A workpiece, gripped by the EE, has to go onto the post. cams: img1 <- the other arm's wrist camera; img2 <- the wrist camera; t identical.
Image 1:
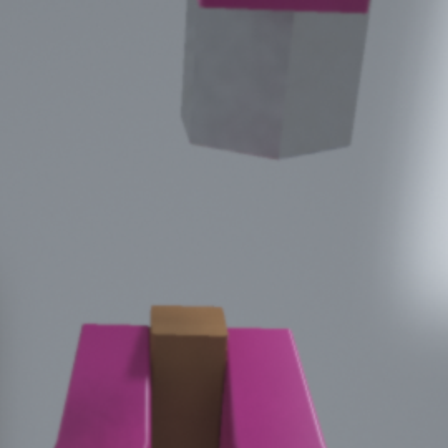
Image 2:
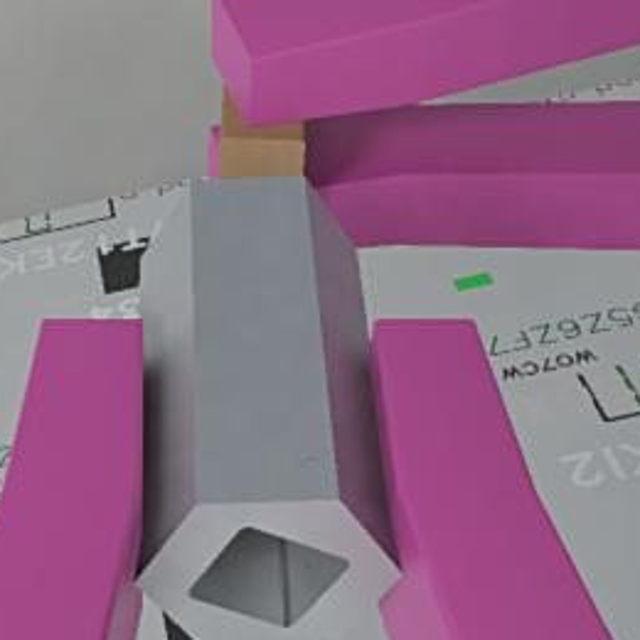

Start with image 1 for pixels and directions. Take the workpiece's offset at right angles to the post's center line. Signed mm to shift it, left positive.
7 mm

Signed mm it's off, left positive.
-7 mm

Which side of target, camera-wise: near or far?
Far.

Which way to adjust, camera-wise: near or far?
Near.

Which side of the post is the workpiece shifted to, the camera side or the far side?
The far side, 2 mm.

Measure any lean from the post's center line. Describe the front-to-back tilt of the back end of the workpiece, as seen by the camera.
Leaning toward the camera
